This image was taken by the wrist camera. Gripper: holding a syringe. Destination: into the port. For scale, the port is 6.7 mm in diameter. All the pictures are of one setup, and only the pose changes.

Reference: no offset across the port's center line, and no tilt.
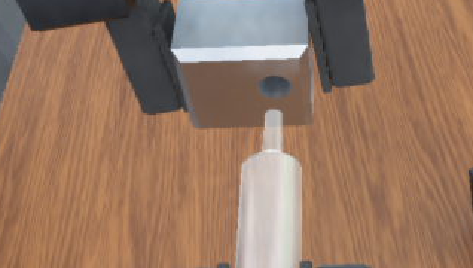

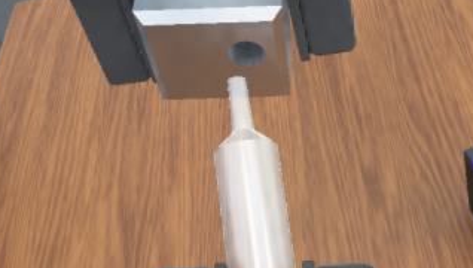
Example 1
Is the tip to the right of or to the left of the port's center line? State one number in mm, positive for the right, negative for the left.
-1.6

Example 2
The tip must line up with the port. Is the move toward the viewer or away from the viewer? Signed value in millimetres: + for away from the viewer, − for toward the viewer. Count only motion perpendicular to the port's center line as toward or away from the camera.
1.0

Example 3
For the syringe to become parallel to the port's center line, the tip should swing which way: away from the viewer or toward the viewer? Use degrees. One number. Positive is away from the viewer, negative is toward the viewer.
19

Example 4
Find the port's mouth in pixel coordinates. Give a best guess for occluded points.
[247, 54]

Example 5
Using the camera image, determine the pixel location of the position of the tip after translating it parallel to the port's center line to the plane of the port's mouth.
[238, 49]

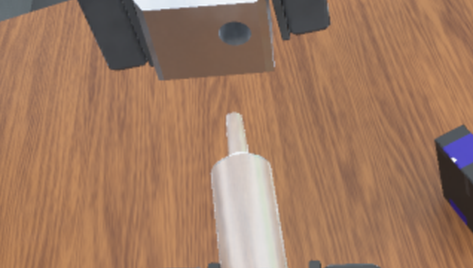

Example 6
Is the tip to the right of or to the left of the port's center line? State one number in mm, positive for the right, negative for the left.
-0.2

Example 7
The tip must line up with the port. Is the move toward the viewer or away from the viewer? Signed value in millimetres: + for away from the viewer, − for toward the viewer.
-2.6

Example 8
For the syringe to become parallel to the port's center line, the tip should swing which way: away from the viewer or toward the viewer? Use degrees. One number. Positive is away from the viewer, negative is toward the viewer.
-1

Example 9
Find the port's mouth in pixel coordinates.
[234, 33]

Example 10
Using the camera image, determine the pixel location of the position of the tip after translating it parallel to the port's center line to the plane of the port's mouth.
[233, 42]

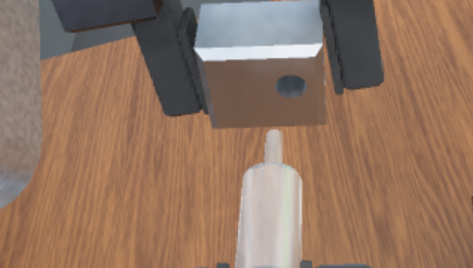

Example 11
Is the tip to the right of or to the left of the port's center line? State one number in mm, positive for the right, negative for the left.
-3.0

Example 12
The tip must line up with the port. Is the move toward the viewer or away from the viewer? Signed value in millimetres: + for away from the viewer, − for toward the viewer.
-0.5

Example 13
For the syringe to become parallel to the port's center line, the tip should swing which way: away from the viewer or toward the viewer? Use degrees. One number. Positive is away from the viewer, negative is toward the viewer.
-5

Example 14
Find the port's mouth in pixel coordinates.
[290, 86]

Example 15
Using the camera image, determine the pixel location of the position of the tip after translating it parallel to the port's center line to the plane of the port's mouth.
[276, 88]

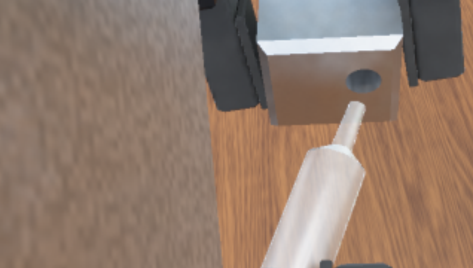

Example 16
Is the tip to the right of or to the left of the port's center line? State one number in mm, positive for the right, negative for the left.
-1.4

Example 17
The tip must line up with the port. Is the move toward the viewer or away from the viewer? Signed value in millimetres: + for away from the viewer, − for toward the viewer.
-1.1

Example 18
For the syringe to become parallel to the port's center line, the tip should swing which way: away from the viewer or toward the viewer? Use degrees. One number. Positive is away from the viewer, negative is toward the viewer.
7

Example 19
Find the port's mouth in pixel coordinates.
[363, 81]

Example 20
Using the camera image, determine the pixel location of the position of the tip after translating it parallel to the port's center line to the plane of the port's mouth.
[356, 85]

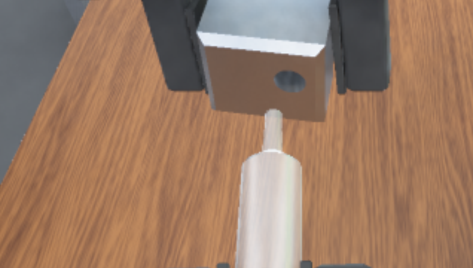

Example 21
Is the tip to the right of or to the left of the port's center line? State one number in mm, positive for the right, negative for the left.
-1.6

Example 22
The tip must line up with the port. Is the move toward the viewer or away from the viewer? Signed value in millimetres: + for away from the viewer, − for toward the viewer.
3.7

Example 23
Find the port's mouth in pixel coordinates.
[289, 81]

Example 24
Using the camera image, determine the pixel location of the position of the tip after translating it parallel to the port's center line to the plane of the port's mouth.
[285, 68]

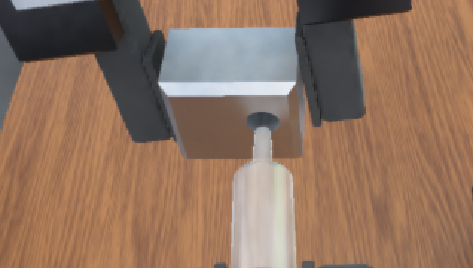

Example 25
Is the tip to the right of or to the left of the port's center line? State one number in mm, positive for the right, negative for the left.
0.1

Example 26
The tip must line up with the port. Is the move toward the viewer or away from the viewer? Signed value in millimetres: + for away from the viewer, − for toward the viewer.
-1.6

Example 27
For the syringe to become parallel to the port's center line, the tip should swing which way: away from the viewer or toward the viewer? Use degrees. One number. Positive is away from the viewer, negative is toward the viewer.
-9

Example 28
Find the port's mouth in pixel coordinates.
[262, 122]

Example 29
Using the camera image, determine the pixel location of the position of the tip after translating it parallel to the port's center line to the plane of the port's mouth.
[263, 127]

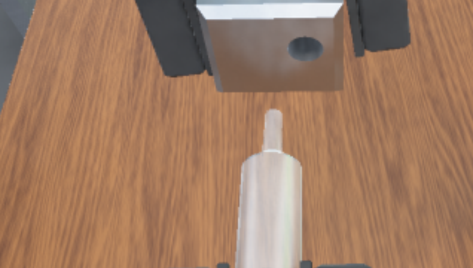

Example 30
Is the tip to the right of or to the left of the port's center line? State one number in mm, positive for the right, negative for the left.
-5.3

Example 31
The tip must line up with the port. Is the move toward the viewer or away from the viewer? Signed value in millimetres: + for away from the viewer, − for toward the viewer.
-10.6

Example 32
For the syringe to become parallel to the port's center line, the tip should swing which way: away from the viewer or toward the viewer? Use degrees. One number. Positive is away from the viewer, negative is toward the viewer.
-2

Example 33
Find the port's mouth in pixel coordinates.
[305, 49]

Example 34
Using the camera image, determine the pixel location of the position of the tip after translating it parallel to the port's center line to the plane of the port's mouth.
[275, 84]
